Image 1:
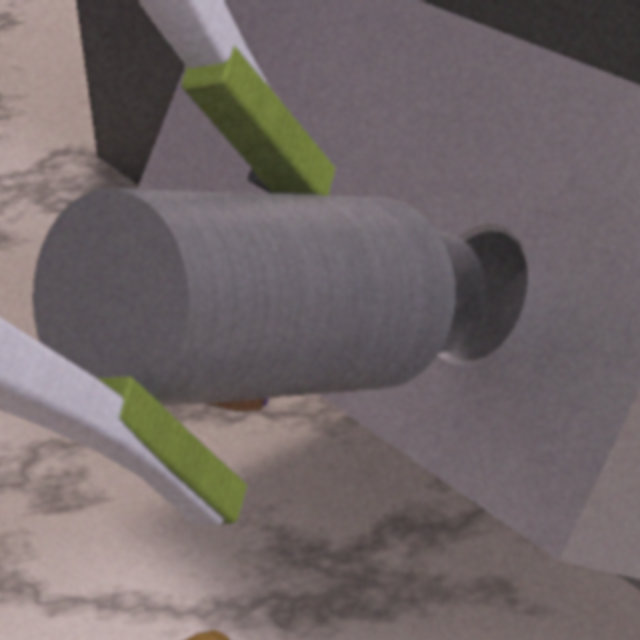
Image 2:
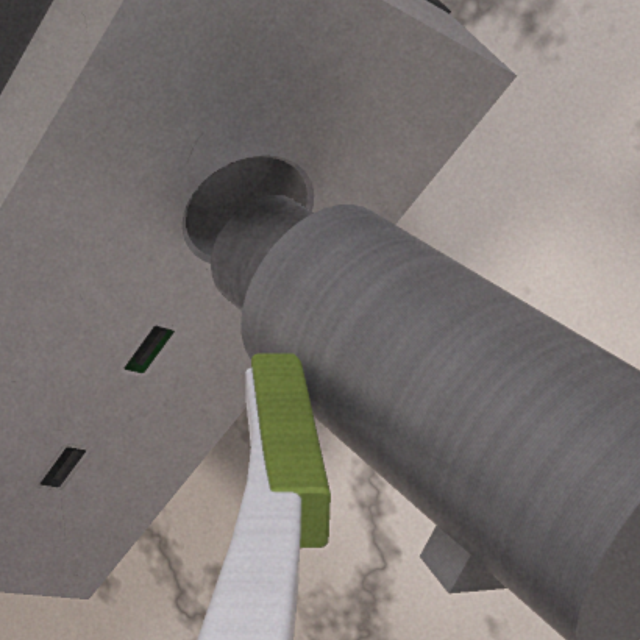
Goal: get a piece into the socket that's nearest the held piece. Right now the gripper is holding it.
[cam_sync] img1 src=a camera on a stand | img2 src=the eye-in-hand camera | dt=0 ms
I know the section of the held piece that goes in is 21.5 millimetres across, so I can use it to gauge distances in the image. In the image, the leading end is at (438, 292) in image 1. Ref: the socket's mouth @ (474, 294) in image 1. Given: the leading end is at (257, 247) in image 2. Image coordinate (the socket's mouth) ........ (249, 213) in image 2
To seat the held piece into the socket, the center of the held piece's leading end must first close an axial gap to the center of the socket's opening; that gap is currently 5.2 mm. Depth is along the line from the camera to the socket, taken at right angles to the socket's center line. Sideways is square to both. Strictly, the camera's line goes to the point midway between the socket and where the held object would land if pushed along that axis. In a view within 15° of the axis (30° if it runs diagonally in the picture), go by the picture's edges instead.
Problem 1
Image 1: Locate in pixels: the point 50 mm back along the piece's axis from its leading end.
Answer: (253, 296)
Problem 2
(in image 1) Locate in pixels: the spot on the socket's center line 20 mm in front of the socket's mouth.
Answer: (391, 267)
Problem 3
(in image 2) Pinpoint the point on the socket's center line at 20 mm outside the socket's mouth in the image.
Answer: (288, 285)
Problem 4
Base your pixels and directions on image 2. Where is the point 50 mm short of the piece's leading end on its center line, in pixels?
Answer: (462, 397)
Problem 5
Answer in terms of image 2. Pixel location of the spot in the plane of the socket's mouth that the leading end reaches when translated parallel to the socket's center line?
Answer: (248, 229)
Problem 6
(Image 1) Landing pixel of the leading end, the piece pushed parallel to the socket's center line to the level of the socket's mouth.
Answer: (459, 299)
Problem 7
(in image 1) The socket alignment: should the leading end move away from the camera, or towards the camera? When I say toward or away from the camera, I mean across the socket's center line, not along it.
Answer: Towards
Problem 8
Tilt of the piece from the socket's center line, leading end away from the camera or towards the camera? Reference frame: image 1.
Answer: Away
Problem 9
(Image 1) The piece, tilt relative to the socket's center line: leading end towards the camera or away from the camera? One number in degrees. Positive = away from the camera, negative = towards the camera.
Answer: 15
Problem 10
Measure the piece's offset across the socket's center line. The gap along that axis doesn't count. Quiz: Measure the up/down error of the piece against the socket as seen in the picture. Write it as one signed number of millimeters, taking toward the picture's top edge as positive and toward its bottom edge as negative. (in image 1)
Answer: -2 mm
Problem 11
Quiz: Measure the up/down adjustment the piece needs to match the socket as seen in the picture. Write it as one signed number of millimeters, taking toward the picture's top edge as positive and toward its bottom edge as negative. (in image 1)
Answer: +2 mm
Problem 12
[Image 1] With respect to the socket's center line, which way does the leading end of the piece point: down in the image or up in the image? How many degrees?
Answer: Up, 11°
